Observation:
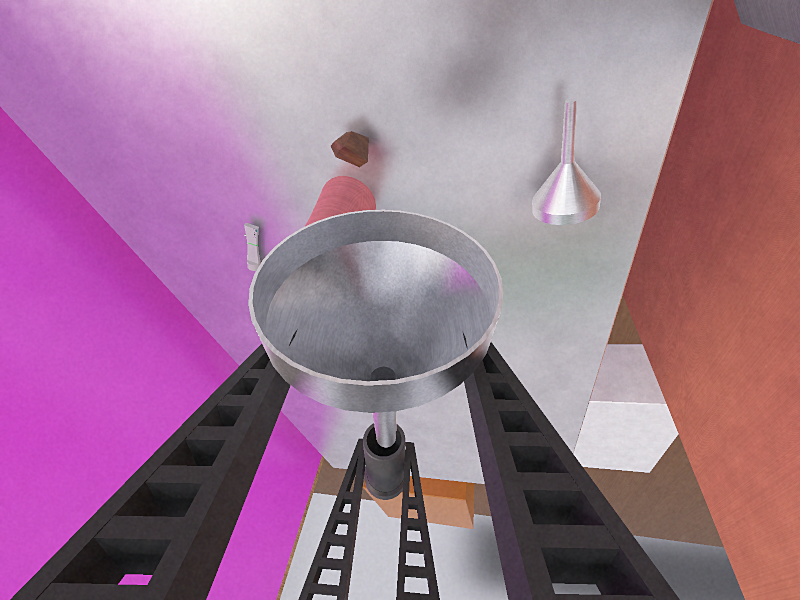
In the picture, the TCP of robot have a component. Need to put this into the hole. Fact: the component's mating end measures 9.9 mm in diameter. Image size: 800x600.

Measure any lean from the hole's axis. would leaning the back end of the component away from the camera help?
yes
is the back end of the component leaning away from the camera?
no
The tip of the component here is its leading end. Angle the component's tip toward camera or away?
toward
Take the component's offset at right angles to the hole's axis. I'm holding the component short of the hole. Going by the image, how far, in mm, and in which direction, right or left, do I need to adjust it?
0.9 mm, left
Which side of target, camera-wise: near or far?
Near.
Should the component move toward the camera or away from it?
away
